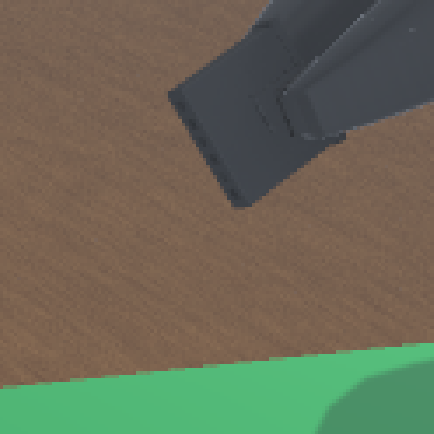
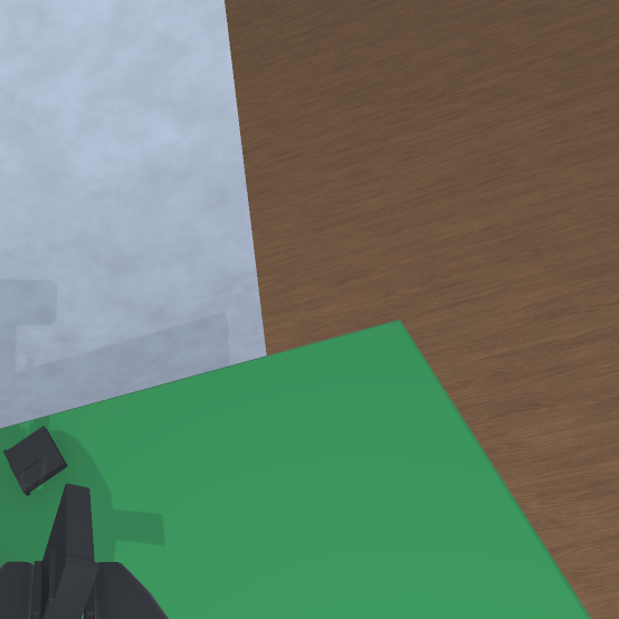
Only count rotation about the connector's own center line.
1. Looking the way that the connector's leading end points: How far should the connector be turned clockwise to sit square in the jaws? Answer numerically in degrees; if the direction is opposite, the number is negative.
-14.0
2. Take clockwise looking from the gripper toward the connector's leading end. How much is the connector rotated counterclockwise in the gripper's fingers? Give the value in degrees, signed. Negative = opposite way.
-14.0
